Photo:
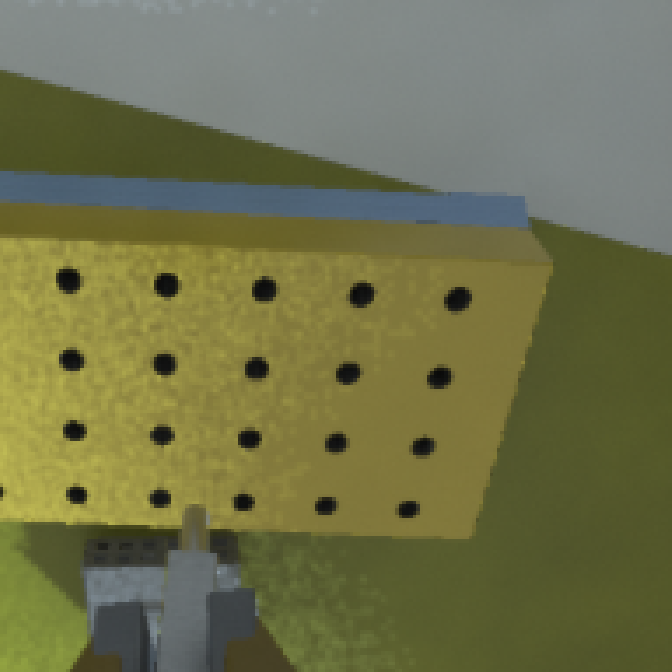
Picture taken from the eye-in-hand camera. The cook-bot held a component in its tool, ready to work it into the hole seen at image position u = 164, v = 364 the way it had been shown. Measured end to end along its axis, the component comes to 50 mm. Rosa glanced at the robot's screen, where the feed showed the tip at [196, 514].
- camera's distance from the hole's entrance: 19.9 cm
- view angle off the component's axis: 36°
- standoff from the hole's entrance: 49.4 mm
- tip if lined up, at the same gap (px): [155, 502]
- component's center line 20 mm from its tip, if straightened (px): [195, 592]
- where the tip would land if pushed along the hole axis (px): [197, 375]
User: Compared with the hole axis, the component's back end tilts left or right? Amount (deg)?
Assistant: 2° left
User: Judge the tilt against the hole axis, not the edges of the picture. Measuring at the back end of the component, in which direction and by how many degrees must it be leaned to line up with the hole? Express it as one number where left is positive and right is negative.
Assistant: -2°
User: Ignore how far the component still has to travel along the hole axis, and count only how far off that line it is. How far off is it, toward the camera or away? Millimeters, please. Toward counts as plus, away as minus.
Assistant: -2.2 mm
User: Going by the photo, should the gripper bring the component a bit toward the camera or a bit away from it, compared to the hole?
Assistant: A bit toward the camera, 2.2 mm.
